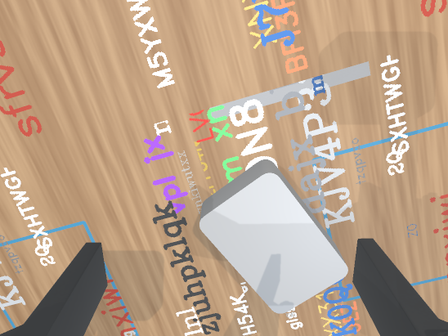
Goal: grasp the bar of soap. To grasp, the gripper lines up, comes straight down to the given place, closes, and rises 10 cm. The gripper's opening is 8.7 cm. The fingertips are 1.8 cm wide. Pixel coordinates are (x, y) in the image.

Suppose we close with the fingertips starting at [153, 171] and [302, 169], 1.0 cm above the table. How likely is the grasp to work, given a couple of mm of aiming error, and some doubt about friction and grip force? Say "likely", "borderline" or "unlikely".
unlikely
